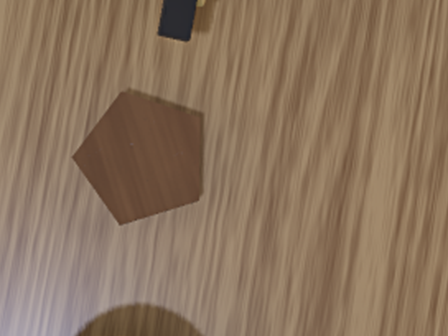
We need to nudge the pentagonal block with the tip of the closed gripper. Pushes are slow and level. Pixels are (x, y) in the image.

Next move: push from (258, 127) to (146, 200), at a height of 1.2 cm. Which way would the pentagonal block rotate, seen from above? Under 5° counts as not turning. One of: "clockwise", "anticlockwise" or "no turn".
clockwise
